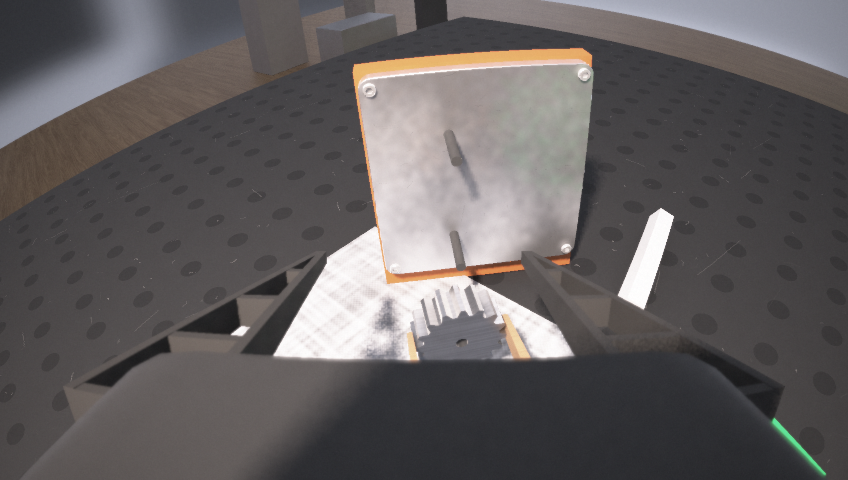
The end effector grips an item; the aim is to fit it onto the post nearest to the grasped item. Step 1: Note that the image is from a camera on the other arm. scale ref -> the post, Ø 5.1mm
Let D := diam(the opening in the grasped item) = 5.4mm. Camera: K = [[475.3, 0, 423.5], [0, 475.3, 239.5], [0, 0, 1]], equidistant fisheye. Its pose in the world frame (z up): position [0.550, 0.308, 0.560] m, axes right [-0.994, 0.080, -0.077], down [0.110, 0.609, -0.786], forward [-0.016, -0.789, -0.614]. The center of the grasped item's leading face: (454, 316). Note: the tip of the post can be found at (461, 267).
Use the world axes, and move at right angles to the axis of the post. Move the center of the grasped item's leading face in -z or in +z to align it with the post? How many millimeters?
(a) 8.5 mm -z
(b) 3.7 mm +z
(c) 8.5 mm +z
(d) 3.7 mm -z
d

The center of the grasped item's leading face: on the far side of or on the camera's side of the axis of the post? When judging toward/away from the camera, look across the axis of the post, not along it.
camera's side

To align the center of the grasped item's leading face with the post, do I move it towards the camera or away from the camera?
away

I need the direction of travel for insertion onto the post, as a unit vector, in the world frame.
[0.00, -1.00, 0.00]

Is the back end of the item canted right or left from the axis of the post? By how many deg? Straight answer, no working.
right, 5°

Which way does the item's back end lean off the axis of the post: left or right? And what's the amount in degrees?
right, 5°

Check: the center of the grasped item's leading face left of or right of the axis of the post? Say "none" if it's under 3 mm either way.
left

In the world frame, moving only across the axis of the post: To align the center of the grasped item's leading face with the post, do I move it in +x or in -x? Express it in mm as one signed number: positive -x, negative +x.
8.3

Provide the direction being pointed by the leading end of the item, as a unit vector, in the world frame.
[0.09, -1.00, 0.00]
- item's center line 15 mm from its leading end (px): (461, 341)
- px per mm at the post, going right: 1.9
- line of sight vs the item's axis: 48°
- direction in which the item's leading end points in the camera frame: [-0.17, -0.60, 0.78]
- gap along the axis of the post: 37.1 mm
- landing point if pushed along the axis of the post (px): (444, 263)
